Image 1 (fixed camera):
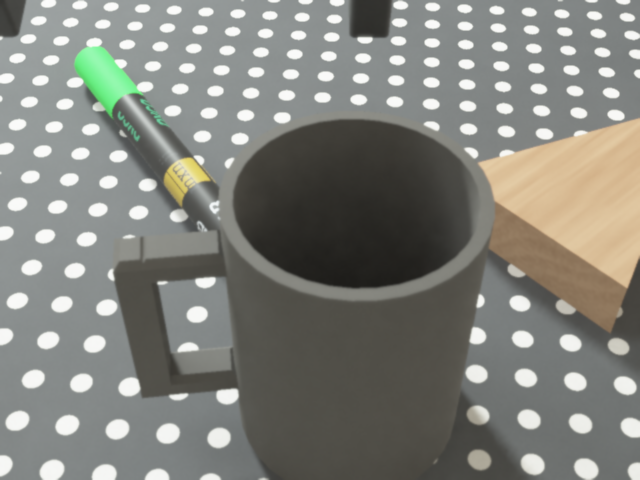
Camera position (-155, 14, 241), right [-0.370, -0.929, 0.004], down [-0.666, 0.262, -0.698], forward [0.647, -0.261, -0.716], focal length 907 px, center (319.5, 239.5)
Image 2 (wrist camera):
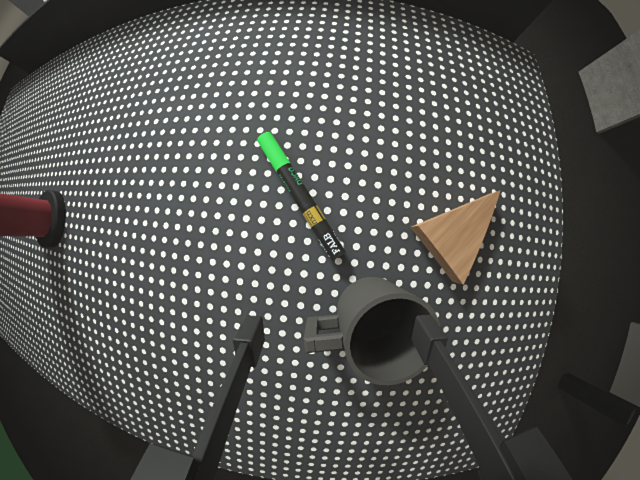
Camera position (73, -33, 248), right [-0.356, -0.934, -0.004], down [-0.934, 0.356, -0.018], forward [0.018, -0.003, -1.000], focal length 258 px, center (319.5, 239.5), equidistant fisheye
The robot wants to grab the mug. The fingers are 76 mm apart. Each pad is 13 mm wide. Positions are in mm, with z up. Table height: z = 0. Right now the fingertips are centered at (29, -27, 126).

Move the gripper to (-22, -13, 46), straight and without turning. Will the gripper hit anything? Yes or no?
Yes

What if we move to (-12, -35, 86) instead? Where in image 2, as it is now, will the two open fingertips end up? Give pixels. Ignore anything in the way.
(312, 360) and (420, 356)

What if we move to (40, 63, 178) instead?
(75, 378) and (208, 426)

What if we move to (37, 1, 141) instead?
(200, 340) and (364, 348)

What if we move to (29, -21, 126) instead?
(253, 332) and (403, 332)
